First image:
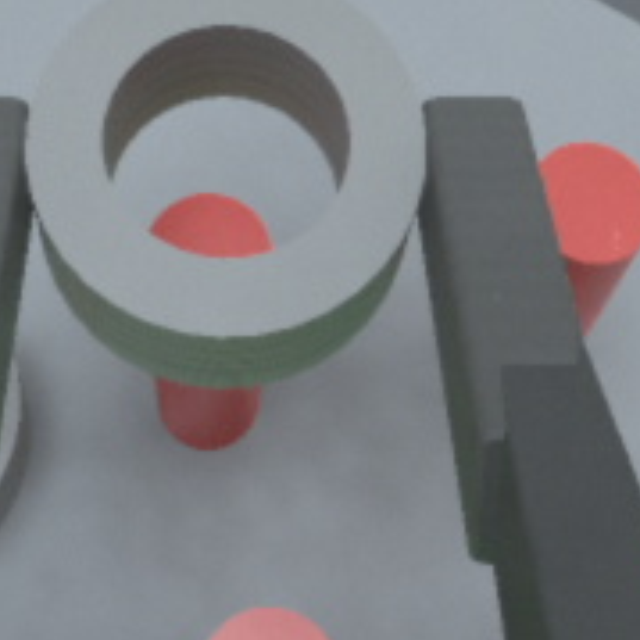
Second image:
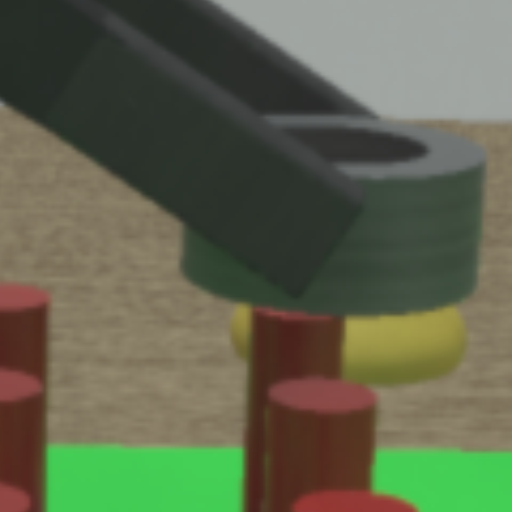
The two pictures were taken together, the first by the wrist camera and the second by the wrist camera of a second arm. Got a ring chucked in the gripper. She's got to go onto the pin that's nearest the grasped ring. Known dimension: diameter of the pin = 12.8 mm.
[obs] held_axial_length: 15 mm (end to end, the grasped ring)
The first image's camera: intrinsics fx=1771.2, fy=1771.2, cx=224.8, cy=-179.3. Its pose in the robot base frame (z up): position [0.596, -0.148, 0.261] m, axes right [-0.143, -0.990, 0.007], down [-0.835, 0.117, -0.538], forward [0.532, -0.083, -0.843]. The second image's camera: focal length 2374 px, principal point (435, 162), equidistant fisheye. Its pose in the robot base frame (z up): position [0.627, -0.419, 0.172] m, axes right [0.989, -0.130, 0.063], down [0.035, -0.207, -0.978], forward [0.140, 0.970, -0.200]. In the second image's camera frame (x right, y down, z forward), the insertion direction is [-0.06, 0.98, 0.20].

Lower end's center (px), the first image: (223, 202)
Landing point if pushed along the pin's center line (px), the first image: (222, 255)
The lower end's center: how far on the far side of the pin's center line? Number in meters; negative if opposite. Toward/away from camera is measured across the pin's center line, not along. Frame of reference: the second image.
-0.002
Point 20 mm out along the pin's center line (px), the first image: (207, 180)
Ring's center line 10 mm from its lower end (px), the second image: (333, 191)
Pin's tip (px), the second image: (323, 394)
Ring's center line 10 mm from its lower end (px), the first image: (225, 161)
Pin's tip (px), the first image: (207, 254)
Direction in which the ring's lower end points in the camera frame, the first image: [-0.01, 0.54, 0.84]
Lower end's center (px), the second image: (328, 276)
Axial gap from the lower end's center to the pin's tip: 0.015 m
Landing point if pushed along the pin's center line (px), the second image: (322, 398)
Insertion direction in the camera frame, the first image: [-0.01, 0.54, 0.84]
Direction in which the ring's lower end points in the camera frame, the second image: [-0.07, 0.98, 0.21]
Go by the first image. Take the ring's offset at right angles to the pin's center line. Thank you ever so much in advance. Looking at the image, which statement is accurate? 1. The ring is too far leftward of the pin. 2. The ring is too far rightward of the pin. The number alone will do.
2
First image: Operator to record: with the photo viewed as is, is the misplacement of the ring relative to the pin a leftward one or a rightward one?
Rightward
